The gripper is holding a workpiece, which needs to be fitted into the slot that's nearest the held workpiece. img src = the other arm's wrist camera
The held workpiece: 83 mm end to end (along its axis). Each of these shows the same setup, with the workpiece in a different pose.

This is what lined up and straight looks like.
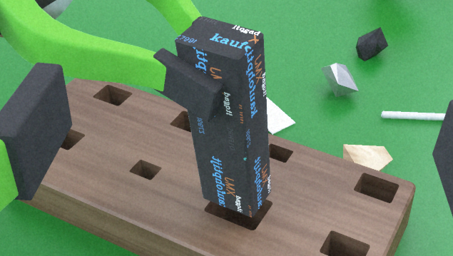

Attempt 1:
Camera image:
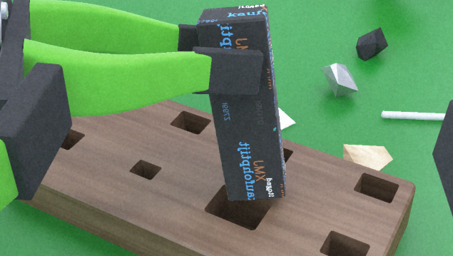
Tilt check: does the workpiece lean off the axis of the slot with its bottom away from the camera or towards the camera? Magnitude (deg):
12° towards

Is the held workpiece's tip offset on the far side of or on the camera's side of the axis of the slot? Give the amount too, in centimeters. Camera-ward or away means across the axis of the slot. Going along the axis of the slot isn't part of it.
0.6 cm to the far side

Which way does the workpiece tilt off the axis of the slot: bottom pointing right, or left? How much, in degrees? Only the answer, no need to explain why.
3° right

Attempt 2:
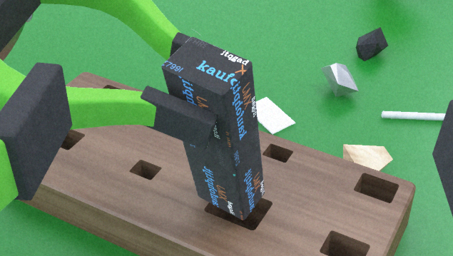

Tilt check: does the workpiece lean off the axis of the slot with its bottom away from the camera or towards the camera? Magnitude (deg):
9° away

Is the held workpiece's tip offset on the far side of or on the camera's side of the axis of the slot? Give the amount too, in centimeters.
0.4 cm to the far side

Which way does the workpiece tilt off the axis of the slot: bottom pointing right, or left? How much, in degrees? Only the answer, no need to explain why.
2° right

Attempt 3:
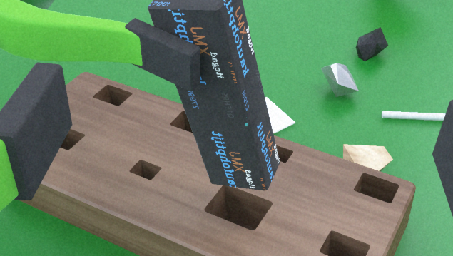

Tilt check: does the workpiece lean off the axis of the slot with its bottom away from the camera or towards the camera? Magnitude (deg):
3° towards

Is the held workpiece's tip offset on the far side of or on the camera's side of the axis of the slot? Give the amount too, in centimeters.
0.3 cm to the camera's side

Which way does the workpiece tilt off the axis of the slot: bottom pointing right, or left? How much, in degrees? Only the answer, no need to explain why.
8° right

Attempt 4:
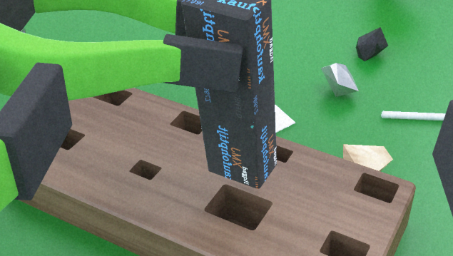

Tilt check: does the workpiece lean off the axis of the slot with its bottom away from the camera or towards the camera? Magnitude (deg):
0°

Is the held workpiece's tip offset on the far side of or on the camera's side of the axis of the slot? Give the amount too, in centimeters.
0.6 cm to the far side

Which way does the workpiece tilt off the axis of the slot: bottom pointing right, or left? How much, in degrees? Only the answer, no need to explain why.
0°

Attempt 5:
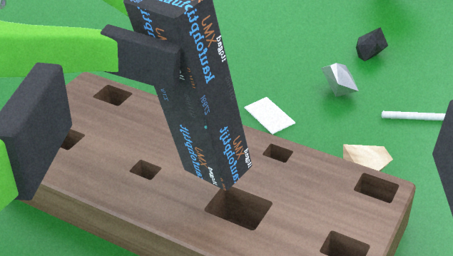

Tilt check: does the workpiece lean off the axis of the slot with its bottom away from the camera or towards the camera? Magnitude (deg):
2° towards

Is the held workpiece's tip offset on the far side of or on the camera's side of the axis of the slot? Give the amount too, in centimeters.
0.5 cm to the far side

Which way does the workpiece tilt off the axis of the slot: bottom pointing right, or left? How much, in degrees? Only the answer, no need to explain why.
6° right

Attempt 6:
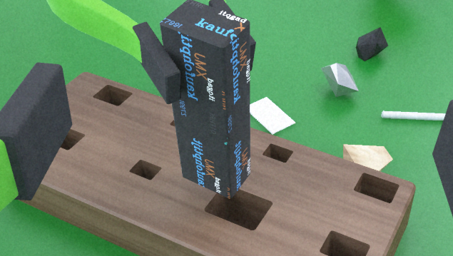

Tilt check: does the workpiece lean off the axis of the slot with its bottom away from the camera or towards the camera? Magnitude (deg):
4° away

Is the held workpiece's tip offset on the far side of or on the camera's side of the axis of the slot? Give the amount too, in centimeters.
0.9 cm to the far side

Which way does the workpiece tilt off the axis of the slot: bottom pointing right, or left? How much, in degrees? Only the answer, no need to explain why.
3° left

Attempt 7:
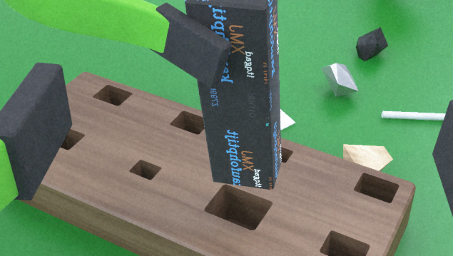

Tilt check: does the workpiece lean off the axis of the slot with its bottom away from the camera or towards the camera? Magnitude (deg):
0°

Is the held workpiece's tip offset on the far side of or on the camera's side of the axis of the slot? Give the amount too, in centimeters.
0.4 cm to the camera's side

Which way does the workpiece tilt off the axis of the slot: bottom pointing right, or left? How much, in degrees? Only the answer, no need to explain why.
0°
